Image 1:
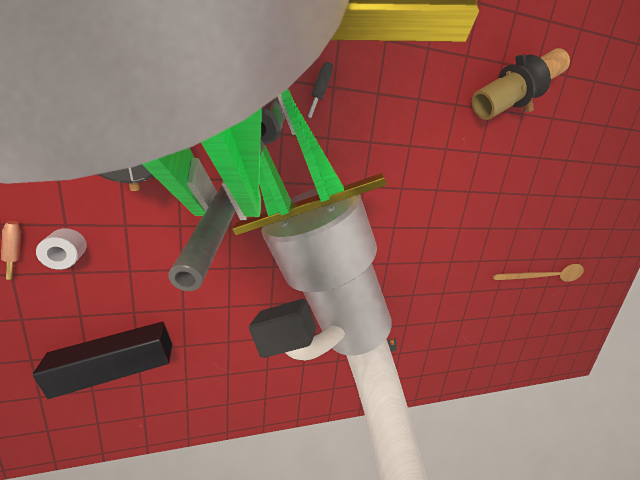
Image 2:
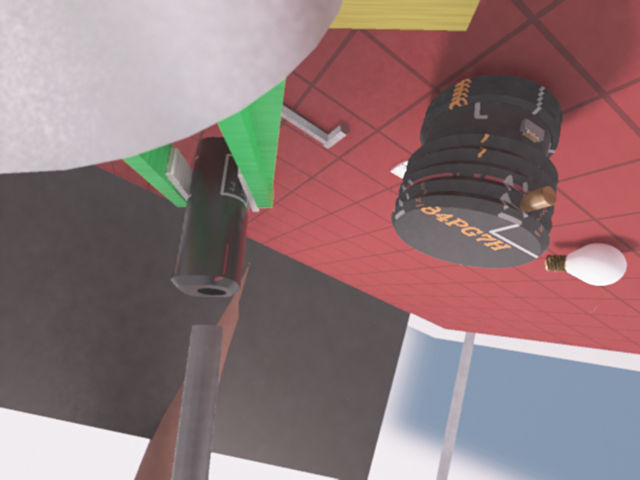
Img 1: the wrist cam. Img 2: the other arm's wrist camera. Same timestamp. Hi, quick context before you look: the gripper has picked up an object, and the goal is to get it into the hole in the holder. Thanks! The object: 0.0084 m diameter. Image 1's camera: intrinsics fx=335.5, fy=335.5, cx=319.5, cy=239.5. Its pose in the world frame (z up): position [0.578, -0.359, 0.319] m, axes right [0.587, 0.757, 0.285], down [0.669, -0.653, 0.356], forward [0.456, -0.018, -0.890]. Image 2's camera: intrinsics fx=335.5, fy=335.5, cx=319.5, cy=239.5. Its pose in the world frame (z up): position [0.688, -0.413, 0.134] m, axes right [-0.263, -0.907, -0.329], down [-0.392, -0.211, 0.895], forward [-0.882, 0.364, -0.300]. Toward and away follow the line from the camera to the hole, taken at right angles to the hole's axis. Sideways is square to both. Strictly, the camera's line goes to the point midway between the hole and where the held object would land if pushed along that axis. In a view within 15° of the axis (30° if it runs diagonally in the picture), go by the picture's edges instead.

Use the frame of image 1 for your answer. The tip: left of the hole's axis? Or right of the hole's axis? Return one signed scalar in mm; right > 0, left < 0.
2.5
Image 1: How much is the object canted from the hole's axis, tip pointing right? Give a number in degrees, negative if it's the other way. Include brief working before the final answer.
Tip at (256, 145)
50 mm back along its center line: (234, 185)
If it were straight, that would be at (238, 185)
The difference has a component of 3.3 px left
At about 2.67 px/mm, that's 3.3 / 2.67 = 1.2 mm
Its tail end leans asin(1.2 / 50) = 1° that way, so its tip points right
Answer: 1
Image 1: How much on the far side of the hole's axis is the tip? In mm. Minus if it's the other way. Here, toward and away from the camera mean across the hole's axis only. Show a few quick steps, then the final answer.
Image 1: tip at (256, 145), hole at (258, 129)
Image 2: tip at (207, 327), hole at (211, 292)
Let g be the gap along the axis, d the offset away from image 1's camera, and s the offset to the right in image 1
s ≈ 2.5 mm
In image 1 it looks 7.7 mm out along the axis: 0.3 g + 0.95 d - 0.02 s = 7.7
In image 2 it looks 9.7 mm out along the axis: 0.97 g - 0.21 d - 0.13 s = 9.7
Solving: g = 11.3 mm, d = 4.6 mm
Answer: 4.6
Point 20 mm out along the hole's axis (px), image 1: (252, 140)
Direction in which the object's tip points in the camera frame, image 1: [0.01, -0.55, 0.84]
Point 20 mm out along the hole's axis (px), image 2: (201, 361)
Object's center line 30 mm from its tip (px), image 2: (193, 453)
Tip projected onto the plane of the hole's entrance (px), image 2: (213, 287)
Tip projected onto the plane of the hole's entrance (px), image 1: (258, 138)
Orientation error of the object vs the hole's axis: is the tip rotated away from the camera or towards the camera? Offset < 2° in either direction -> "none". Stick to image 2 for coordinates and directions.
none
